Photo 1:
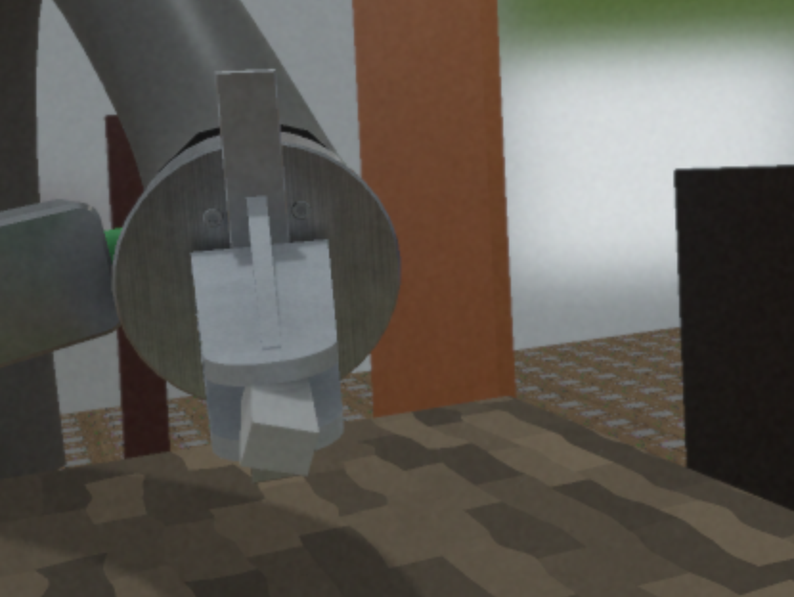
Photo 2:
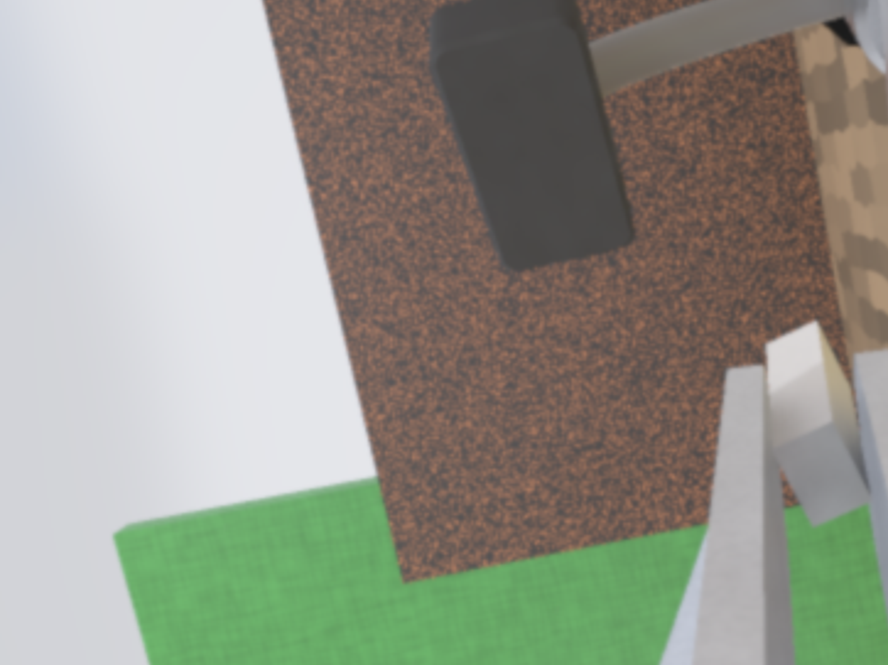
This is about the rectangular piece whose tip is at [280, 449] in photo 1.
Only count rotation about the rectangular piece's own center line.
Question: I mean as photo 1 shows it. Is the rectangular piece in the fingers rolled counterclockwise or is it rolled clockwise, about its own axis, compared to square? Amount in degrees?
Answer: 19 deg clockwise
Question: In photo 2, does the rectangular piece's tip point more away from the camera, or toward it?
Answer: away
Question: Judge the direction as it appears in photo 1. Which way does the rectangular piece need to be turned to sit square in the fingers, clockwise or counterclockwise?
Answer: counterclockwise
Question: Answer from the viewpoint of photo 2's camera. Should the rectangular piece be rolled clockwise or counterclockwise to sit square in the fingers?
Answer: clockwise
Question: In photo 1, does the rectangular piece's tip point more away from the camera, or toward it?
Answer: toward
